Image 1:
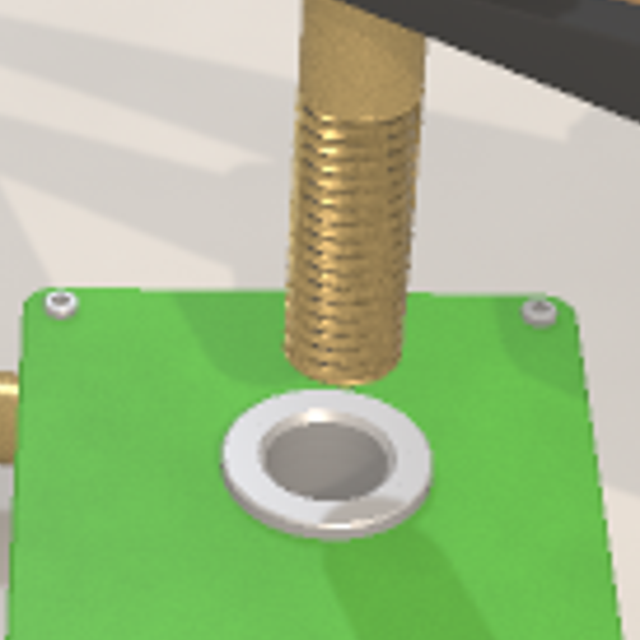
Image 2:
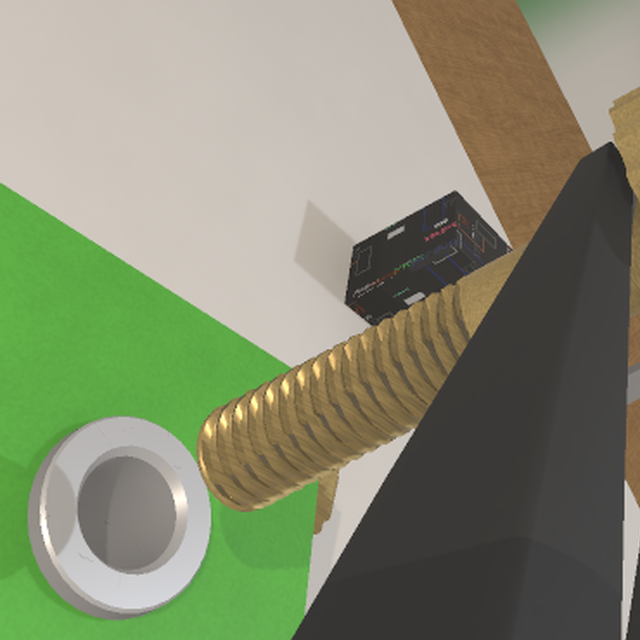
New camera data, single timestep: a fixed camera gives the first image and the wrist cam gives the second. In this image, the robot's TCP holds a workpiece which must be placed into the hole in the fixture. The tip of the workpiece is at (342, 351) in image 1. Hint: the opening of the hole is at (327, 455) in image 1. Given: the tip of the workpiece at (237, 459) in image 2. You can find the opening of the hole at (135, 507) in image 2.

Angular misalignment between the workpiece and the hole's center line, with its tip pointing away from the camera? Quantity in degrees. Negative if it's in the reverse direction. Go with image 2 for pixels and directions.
0
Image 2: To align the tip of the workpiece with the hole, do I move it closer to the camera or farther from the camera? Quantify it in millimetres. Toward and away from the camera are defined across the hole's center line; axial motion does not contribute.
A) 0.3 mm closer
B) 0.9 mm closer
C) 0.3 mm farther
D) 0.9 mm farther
D
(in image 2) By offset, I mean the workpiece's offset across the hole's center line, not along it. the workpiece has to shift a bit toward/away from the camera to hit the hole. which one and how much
away, 0.9 mm
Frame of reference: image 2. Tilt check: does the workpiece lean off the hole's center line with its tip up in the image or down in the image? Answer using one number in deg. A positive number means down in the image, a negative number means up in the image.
0
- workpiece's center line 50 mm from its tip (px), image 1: (363, 38)
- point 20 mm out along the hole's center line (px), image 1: (334, 341)
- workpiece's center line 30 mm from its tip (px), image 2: (414, 366)
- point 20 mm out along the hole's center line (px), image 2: (248, 448)
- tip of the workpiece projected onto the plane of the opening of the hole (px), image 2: (132, 514)
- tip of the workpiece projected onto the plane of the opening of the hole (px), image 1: (335, 456)
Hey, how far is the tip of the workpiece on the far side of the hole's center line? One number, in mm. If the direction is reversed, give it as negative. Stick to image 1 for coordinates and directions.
-0.2
